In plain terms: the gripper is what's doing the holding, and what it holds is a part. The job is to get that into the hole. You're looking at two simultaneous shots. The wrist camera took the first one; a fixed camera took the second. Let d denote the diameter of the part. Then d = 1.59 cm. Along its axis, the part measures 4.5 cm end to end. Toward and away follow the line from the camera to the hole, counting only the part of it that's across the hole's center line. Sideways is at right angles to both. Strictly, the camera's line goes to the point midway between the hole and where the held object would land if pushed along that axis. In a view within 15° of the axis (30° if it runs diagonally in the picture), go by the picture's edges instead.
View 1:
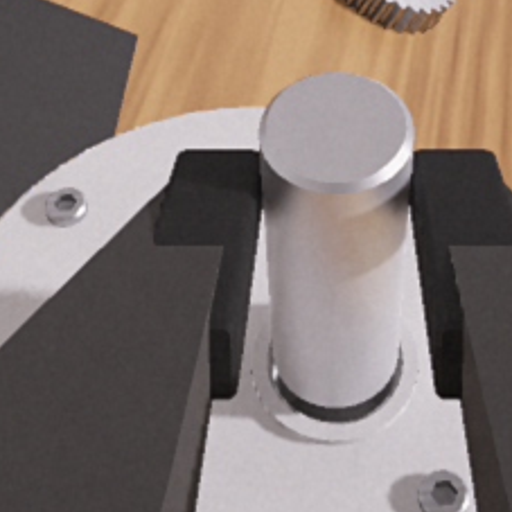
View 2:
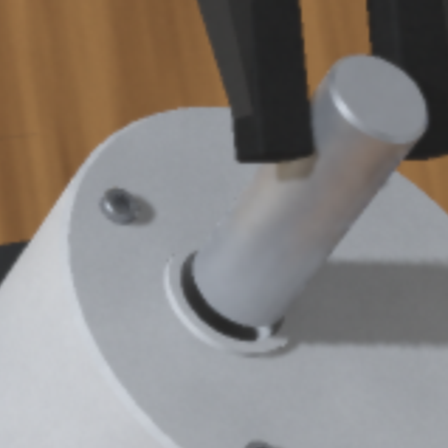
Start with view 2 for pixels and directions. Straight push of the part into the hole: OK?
Yes. It's lined up and straight, so push it straight in.
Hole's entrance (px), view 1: [335, 359]
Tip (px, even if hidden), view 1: [335, 350]
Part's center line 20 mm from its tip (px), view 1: [335, 262]
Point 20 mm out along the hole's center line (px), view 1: [335, 272]
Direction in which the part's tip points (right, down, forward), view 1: [0.00, 0.74, 0.67]
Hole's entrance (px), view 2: [232, 294]
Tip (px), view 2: [238, 286]
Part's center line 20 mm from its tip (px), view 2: [300, 203]
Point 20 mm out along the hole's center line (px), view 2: [294, 212]
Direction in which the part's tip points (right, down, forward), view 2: [-0.40, 0.52, 0.75]
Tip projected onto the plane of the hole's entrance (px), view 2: [232, 294]
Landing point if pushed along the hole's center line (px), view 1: [335, 358]
